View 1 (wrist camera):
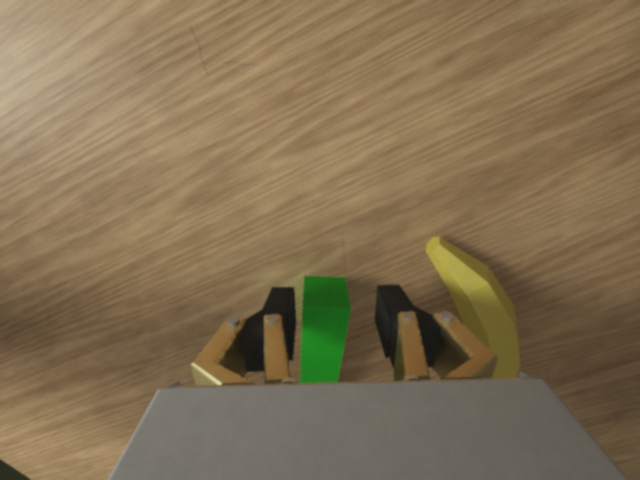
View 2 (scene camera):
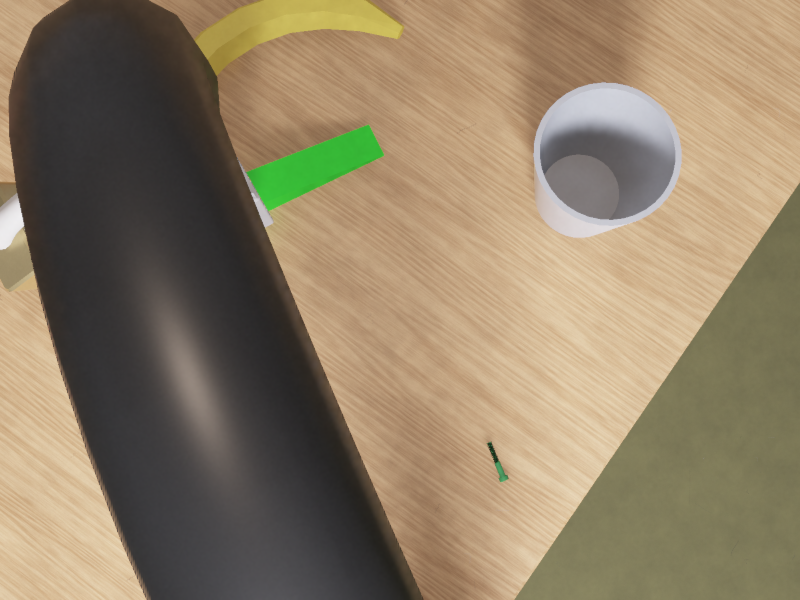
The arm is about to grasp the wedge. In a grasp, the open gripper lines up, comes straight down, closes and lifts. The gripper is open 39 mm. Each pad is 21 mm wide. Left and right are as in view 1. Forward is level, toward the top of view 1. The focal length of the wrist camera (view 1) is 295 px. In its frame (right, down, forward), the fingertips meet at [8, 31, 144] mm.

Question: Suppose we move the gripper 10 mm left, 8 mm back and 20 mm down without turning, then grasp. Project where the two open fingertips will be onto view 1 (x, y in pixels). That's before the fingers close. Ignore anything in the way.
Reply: [281, 295] and [350, 293]

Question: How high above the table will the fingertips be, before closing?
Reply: 6 mm

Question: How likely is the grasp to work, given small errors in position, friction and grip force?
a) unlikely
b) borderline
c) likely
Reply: c

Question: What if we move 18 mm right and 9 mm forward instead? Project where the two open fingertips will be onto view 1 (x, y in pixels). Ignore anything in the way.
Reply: [333, 289] and [415, 287]

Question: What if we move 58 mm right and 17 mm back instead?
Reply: [410, 331] and [486, 329]

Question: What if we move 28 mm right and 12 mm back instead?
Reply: [352, 324] and [429, 322]
